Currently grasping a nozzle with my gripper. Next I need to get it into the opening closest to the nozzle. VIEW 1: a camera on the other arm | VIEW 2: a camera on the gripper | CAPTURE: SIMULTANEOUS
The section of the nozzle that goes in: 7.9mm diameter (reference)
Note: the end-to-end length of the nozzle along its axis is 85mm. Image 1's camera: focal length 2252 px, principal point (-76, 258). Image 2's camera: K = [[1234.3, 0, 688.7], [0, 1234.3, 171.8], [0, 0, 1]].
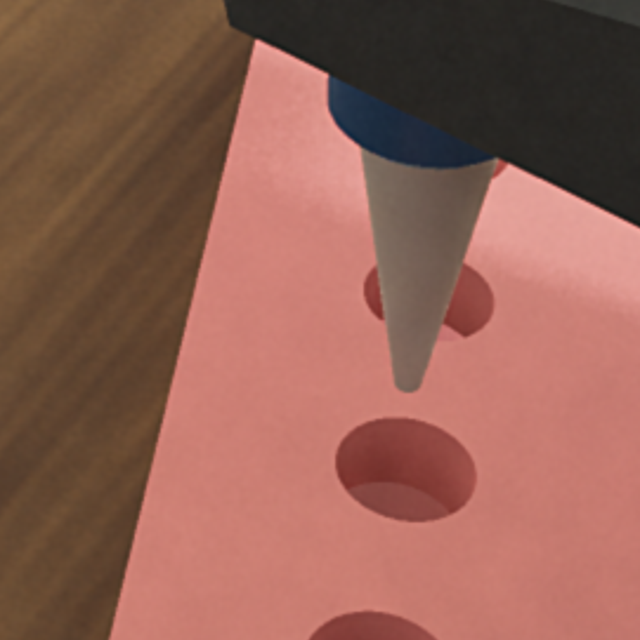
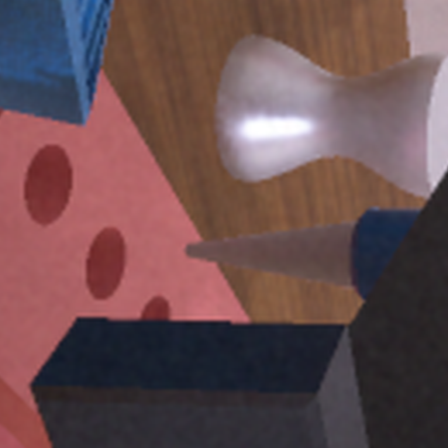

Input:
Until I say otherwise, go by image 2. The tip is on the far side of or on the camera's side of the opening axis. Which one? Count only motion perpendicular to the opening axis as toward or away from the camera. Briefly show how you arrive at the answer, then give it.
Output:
Image 2: tip at (187, 250), opening at (106, 263)
Image 1: tip at (407, 383), opening at (405, 468)
Let g be the gap along the axis, d the offset away from image 2's camera, and s the offset downward in image 2
s ≈ -2.4 mm
In image 2 it looks 8.2 mm out along the axis: 0.88 g + 0.48 d = 8.2
In image 1 it looks -0.9 mm across the axis (right is positive): -0.54 d + 0.84 s = -0.9
Solving: g = 10.4 mm, d = -2.1 mm
So: Camera's side
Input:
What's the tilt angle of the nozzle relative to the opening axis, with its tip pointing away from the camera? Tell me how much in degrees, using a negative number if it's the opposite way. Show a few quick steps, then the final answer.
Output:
If it were straight, the nozzle would be seen about 65° from end-on
It's seen about 67° from end-on
Its tail end leans 67 - 65 = 2° away from the camera, so its tip points towards the camera
So: -2
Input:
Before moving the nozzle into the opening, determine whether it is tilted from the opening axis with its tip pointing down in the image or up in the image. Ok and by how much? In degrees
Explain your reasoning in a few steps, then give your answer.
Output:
Tip at (187, 250)
20 mm back along its center line: (361, 254)
If it were straight, that would be at (358, 267)
The difference has a component of 12.7 px up in the image
At about 8.85 px/mm, that's 12.7 / 8.85 = 1.4 mm
Its tail end leans asin(1.4 / 20) = 4° that way, so its tip points down in the image
So: Down, 4°
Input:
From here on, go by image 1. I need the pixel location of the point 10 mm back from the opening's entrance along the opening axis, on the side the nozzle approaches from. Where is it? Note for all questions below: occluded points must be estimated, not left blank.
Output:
(430, 355)
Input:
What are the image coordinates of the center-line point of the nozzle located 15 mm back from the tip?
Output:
(425, 186)
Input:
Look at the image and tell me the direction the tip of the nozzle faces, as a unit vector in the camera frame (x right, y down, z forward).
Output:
[0.08, 0.74, 0.67]
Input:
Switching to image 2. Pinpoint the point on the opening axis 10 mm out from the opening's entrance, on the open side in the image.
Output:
(189, 271)
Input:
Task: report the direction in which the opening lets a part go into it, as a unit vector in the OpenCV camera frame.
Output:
[-0.99, -0.09, 0.07]
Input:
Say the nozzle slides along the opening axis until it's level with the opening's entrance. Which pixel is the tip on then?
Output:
(100, 241)
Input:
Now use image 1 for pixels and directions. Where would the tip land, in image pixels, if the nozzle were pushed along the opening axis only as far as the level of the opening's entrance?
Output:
(382, 500)
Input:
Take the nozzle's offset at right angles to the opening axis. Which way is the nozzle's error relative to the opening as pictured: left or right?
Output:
Left
